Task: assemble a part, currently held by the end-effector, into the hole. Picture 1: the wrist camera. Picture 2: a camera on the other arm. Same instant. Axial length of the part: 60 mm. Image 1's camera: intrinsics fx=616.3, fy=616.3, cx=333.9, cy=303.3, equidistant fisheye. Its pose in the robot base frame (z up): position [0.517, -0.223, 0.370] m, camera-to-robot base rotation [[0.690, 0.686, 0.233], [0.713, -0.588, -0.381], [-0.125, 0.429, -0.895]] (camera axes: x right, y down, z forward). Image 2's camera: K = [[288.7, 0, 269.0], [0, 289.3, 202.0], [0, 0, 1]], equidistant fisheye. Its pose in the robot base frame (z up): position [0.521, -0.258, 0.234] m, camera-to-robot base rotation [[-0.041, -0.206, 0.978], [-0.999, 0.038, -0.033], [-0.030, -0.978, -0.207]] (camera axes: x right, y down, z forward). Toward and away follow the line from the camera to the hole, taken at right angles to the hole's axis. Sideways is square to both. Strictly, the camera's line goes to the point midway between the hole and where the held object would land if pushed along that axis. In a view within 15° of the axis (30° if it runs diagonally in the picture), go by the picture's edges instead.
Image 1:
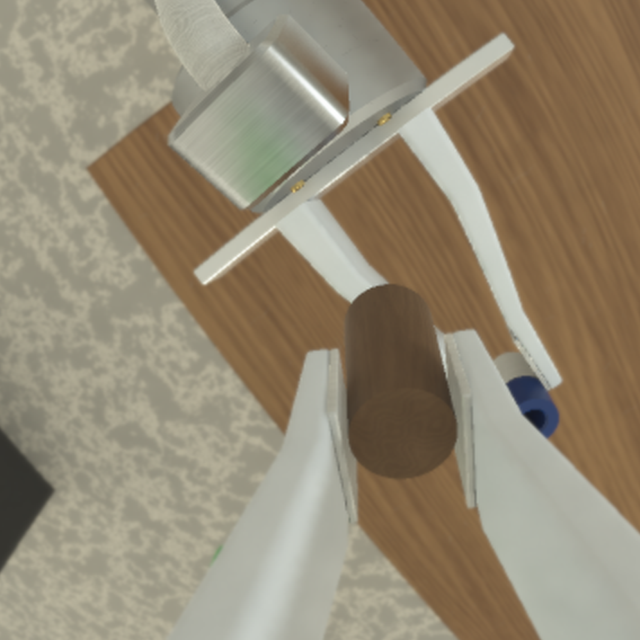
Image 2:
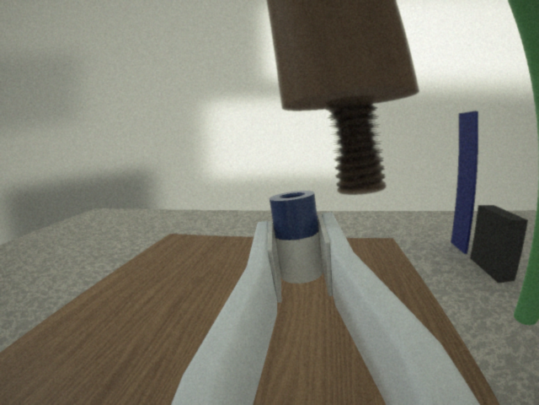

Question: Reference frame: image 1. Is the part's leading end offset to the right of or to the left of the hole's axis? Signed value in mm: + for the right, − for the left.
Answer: -27.9

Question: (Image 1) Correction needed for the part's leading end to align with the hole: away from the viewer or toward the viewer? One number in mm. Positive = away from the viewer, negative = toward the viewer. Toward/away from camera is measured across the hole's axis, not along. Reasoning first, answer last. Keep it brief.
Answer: Image 1: leading end at (385, 304), hole at (533, 422)
Image 2: leading end at (361, 189), hole at (291, 195)
Let g be the gap along the axis, d the offset away from image 1's camera, and s the offset to the right in image 1
s ≈ -27.9 mm
In image 1 it looks -43.2 mm out along the axis: 0.6 g + 0.79 d + 0.09 s = -43.2
In image 2 it looks -0.6 mm out along the axis: 0.98 g + 0.17 d + 0.05 s = -0.6
Solving: g = 11.2 mm, d = -60.0 mm
So: 60.0
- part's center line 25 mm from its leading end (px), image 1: (391, 346)
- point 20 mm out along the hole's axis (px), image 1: (550, 459)
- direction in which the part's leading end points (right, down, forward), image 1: [0.02, -0.37, 0.93]
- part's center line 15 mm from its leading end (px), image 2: (349, 92)
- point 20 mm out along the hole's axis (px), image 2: (284, 142)
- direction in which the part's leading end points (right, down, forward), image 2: [0.15, 0.97, 0.19]
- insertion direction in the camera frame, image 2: [0.15, 0.97, 0.19]
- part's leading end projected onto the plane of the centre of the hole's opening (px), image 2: (366, 254)
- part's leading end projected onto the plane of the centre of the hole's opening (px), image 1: (383, 289)

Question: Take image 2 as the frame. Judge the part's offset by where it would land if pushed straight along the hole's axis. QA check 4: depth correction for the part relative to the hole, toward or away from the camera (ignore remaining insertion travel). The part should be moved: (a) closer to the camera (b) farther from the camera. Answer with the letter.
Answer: b
